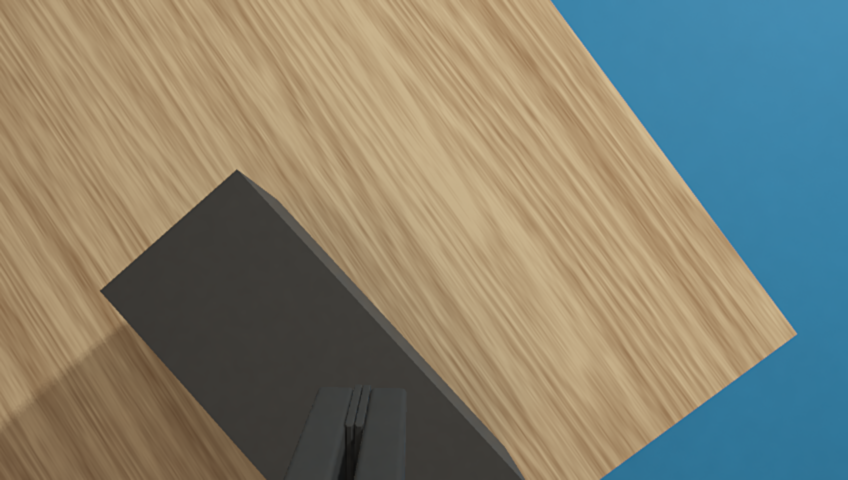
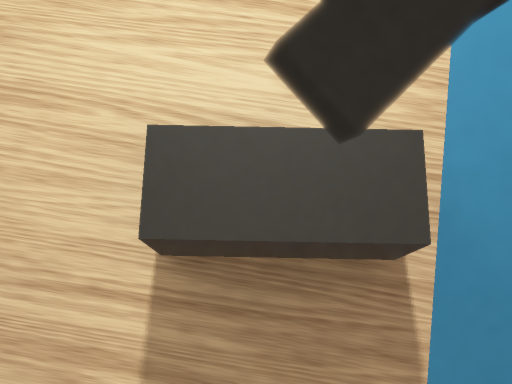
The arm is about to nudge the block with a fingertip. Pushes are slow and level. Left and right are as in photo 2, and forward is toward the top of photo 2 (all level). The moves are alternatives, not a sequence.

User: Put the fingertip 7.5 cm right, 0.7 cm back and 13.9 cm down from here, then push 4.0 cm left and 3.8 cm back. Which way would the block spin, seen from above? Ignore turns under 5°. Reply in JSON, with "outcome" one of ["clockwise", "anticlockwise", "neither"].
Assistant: {"outcome": "clockwise"}

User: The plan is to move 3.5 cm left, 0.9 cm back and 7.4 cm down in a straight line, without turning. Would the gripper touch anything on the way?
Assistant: No

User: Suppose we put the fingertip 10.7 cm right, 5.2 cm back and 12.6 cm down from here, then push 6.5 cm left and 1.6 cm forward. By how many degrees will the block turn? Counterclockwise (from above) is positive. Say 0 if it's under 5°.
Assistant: 0

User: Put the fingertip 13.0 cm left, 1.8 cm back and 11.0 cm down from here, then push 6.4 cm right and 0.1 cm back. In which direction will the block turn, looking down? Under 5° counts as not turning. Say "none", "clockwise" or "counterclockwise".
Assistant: none

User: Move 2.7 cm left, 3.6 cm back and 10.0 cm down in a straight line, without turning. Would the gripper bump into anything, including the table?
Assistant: Yes.

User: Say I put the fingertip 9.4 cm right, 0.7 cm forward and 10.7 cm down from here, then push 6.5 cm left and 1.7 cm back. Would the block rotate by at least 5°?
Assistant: No

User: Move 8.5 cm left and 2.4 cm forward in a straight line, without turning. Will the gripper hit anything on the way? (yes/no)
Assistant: no
